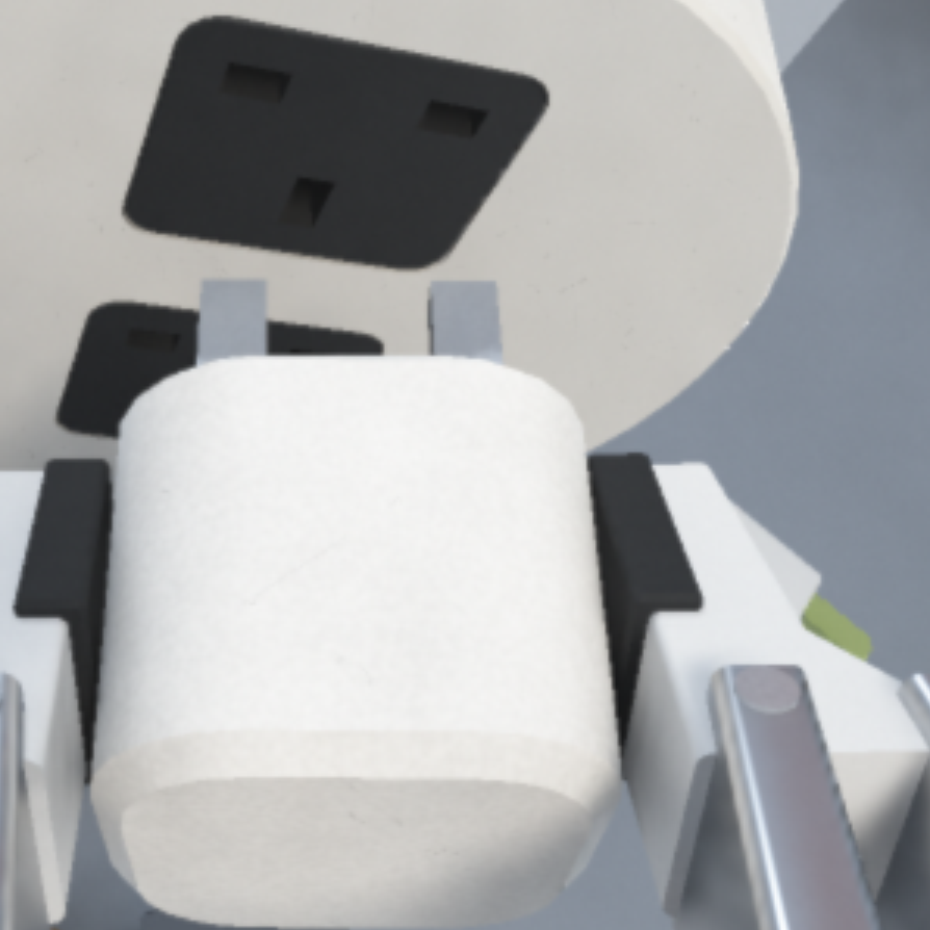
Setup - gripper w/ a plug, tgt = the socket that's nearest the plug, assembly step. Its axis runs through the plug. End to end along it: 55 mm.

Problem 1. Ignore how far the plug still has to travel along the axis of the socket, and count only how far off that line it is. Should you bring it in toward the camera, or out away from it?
Out away from it
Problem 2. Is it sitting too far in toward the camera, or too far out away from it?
Too far in toward the camera
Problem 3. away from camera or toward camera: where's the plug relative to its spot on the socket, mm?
toward camera, 1 mm
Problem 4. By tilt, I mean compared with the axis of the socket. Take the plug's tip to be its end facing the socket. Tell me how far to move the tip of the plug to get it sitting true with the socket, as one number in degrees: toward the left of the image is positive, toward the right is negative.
3°
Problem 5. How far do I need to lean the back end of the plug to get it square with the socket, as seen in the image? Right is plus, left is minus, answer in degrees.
3°
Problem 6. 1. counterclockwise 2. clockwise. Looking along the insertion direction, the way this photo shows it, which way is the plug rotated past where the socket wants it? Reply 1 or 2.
1
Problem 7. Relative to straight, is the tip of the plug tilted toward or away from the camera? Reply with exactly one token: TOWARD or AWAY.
AWAY
